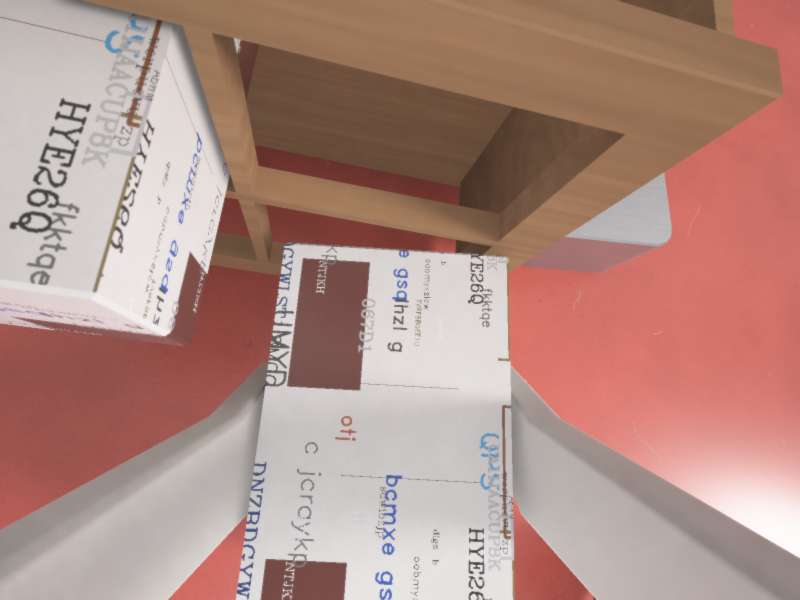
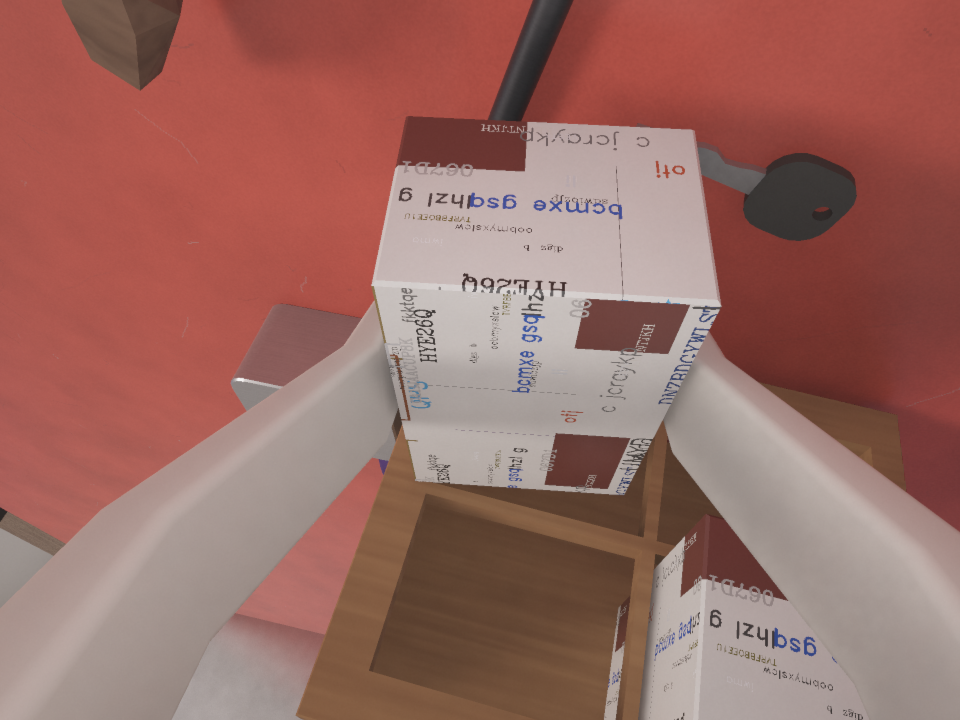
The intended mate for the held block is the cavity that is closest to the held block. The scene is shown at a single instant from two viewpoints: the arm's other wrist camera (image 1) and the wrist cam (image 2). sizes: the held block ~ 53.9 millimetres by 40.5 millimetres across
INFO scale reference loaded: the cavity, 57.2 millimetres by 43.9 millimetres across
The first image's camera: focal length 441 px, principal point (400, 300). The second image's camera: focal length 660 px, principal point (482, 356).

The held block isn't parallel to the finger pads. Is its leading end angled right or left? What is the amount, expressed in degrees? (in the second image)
Left, 3 degrees
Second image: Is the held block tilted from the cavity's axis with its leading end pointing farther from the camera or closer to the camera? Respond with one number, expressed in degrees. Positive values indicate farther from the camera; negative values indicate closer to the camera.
+3
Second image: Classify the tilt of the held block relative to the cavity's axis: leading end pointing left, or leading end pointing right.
Right
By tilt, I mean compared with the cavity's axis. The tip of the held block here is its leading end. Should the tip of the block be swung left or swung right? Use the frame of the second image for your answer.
It should be swung left.
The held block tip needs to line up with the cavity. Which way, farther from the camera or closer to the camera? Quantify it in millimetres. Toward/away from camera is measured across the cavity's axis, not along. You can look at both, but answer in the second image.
Closer, 0.5 mm
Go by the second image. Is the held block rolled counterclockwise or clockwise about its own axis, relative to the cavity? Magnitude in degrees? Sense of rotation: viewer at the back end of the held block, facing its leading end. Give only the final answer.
Counterclockwise, 10 degrees
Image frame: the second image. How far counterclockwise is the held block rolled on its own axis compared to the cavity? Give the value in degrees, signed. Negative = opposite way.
+10
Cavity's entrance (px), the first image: (366, 255)
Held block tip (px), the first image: (395, 276)
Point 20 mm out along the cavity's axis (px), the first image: (357, 324)
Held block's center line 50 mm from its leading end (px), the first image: (384, 462)
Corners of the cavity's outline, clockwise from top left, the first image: (254, 202), (492, 246), (440, 290), (268, 262)
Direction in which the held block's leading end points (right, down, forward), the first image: [0.05, -0.96, 0.29]
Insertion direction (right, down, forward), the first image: [0.10, -0.96, 0.25]
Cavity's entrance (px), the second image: (550, 436)
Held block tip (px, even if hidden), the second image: (521, 419)
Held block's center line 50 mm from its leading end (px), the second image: (534, 311)
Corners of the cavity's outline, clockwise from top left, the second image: (471, 350), (660, 396), (643, 537), (429, 481)
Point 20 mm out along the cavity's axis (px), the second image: (561, 400)
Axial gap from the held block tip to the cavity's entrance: 4.5 mm
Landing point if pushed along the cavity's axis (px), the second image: (520, 426)
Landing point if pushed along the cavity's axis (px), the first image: (396, 261)
